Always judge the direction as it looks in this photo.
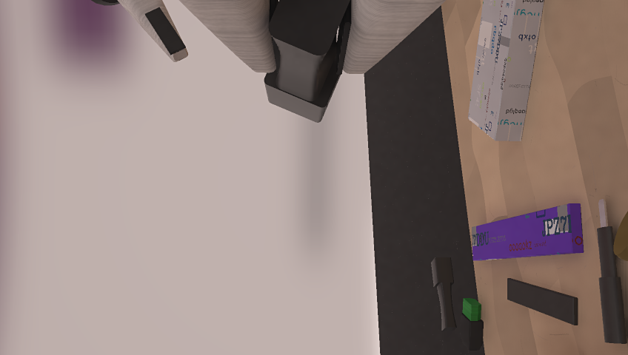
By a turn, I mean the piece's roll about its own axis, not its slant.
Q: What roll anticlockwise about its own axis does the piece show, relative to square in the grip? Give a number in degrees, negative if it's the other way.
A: -22

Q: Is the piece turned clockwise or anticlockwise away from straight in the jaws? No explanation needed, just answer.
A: Clockwise
